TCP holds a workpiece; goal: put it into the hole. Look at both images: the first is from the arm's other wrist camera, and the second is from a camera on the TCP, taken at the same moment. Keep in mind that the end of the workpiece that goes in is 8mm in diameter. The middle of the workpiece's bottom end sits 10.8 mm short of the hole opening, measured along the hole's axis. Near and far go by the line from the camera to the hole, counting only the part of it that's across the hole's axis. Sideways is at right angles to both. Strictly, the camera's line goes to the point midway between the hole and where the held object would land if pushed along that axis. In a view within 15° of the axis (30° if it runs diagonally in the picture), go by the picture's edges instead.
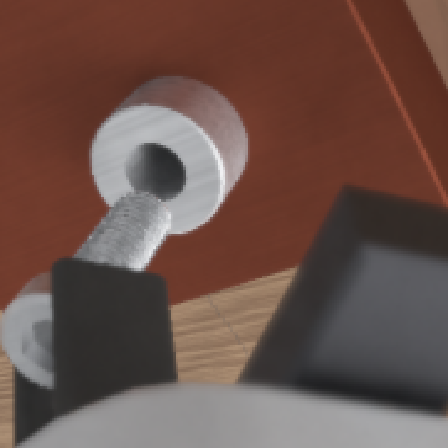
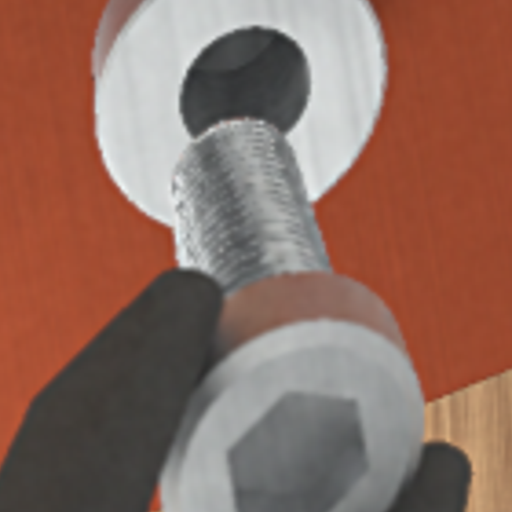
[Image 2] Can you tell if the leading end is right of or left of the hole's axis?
Left

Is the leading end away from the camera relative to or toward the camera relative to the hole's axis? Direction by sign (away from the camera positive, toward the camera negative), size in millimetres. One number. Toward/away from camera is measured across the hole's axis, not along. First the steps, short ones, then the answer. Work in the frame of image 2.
Image 2: leading end at (233,177), hole at (246,91)
Image 1: leading end at (143,216), hole at (155,172)
Let g be the gap along the axis, d the offset away from image 2's camera, and s the offset to the right in image 2
s ≈ -2.1 mm
In image 2 it looks 4.7 mm out along the axis: 0.33 g + 0.94 d + 0.02 s = 4.7
In image 1 it looks 5.5 mm out along the axis: 0.54 g - 0.78 d - 0.3 s = 5.5
Solving: g = 10.8 mm, d = 1.2 mm
Final answer: +1.2

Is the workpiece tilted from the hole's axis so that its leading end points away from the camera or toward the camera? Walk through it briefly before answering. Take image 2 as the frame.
If it were straight, the workpiece would be seen about 21° from end-on
It's seen about 24° from end-on
Its rear end leans 24 - 21 = 3° away from the camera, so its leading end points toward the camera
Final answer: Toward
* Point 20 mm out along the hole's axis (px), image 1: (100,239)
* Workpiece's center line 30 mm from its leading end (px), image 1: (57,333)
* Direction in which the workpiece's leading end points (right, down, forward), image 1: [0.39, -0.45, 0.80]
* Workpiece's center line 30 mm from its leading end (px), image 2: (291,430)
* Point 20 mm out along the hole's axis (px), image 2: (277,200)
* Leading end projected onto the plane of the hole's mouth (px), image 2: (220,120)
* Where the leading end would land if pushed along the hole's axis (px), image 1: (170,181)
